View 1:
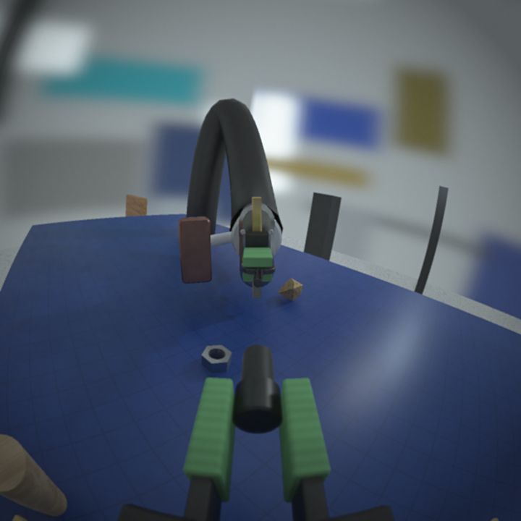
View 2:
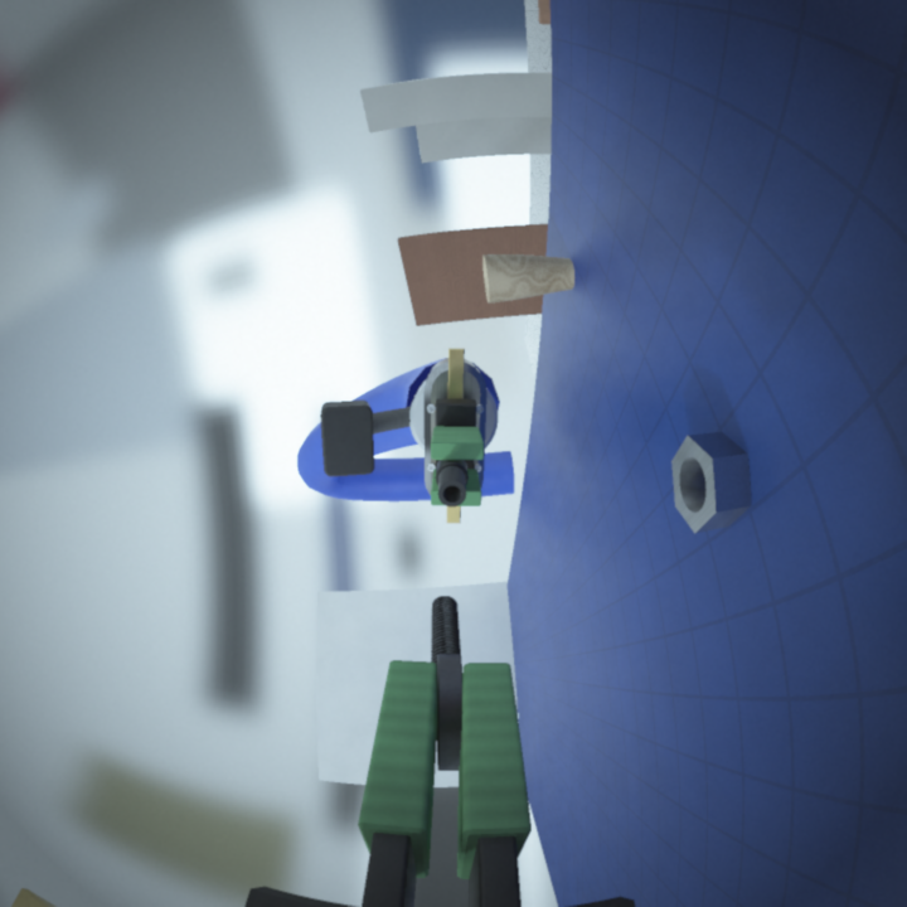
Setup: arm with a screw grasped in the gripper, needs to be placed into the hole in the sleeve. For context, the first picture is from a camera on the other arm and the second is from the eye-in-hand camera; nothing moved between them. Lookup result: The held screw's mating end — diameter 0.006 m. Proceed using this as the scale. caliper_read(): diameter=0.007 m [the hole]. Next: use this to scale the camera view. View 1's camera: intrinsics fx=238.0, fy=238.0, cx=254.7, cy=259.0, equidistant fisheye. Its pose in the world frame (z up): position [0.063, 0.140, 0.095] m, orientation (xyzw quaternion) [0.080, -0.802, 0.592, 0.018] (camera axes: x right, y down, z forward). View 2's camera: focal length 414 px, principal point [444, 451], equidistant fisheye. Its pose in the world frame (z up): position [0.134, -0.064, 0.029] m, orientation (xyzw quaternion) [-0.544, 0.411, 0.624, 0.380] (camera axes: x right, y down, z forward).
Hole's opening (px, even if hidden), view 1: [257, 356]
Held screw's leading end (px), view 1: [257, 283]
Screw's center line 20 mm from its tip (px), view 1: [258, 273]
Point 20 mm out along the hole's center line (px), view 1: [257, 327]
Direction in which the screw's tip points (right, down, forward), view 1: [-0.04, 0.25, -0.97]
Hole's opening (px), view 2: [452, 494]
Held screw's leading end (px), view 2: [444, 604]
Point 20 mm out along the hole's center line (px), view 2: [452, 517]
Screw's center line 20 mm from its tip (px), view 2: [446, 669]
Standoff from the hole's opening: 67 mm
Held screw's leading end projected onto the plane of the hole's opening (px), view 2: [446, 494]
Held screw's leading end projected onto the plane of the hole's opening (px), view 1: [257, 351]

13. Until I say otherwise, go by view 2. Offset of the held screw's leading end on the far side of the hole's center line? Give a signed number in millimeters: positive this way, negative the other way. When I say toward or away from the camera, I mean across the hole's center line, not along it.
0

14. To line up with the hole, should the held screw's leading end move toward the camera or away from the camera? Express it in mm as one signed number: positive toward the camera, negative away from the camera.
0

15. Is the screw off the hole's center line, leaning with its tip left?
Yes

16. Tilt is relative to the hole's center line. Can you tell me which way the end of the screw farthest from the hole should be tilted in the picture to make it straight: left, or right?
Left

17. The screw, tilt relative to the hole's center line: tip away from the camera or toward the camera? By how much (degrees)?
1° toward

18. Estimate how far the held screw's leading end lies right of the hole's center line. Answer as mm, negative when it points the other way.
-2

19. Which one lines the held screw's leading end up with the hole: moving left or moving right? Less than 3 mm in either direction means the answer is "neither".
neither
